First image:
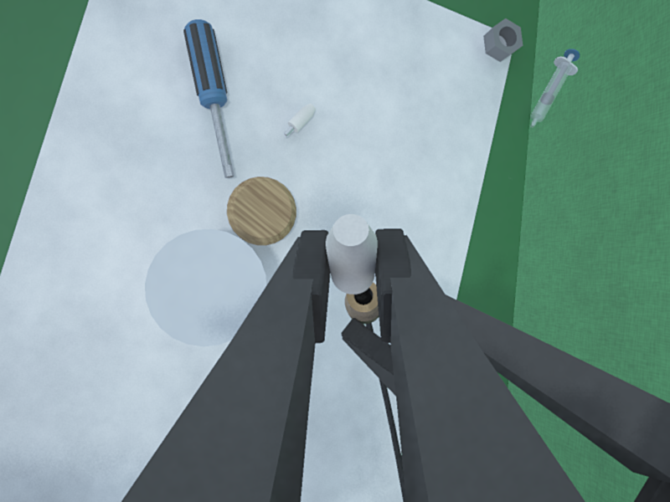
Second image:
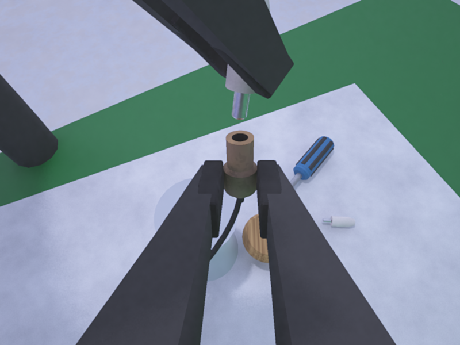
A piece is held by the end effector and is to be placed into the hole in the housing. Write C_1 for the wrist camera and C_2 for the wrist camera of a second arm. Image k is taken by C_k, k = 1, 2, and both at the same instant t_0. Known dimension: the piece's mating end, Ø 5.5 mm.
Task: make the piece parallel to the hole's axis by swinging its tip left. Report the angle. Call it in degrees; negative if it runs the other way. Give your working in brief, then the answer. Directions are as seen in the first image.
Tip at (353, 286)
30 mm back along its center line: (351, 245)
If it were straight, that would be at (348, 264)
The difference has a component of 3.0 px right
At about 4.2 px/mm, that's 3.0 / 4.2 = 0.7 mm
Its back end leans asin(0.7 / 30) = 1° that way, so its tip points left
Answer: -1
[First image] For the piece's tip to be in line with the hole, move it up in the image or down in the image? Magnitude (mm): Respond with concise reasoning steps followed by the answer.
Tip at (353, 286), hole at (363, 295)
Gap along the axis ≈ 6.3 mm
Pushed straight in, it lands at (354, 289)
Its miss has a component of 5.7 px up in the image
Scale that way ≈ 3.15 px/mm
Offset = 5.7 / 3.15 = 1.8 mm
Answer: down, 1.8 mm
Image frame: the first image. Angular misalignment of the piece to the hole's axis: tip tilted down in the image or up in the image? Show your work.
Tip at (353, 286)
30 mm back along its center line: (351, 245)
If it were straight, that would be at (348, 264)
The difference has a component of 19.5 px up in the image
At about 4.07 px/mm, that's 19.5 / 4.07 = 4.8 mm
Its back end leans asin(4.8 / 30) = 9° that way, so its tip points down in the image
Answer: down
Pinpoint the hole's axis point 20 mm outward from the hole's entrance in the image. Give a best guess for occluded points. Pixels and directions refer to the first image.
(362, 283)
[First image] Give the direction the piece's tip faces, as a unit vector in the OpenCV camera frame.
[0.06, 0.41, 0.91]
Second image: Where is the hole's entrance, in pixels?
(239, 137)
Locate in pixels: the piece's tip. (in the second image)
(238, 117)
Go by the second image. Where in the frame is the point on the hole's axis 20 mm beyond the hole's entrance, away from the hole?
(239, 84)
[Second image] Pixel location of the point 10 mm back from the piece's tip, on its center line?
(242, 90)
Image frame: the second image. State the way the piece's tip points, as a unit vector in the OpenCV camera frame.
[-0.11, 0.84, 0.53]
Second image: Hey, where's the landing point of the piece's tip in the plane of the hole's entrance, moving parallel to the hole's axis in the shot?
(239, 132)
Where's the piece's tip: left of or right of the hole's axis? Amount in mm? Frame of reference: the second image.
left, 0.3 mm
